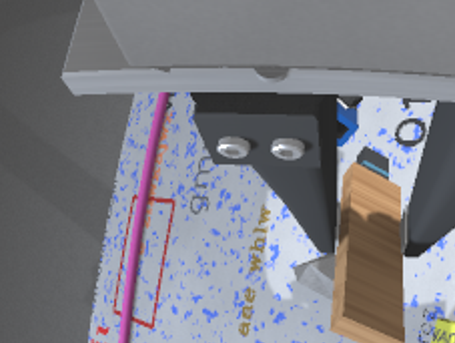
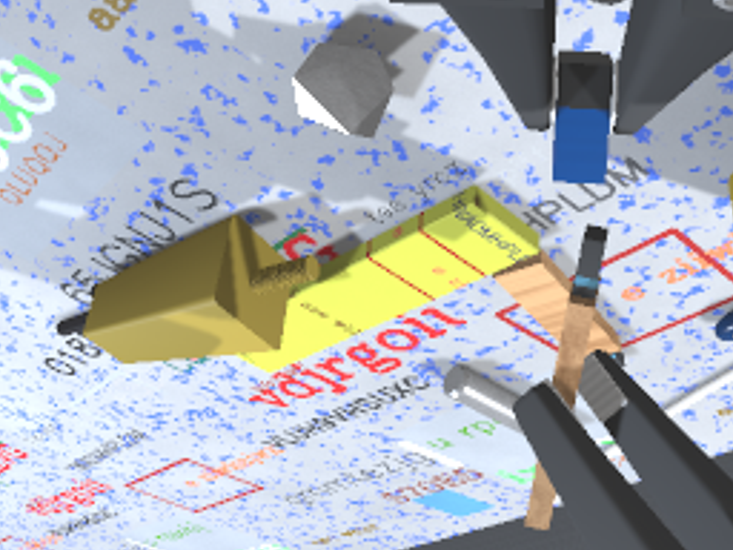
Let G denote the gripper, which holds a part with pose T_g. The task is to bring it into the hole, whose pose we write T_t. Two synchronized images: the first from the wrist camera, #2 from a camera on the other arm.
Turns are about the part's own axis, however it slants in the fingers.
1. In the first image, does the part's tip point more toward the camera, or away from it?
Away
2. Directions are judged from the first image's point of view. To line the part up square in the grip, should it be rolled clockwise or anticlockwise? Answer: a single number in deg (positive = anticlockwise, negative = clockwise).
29
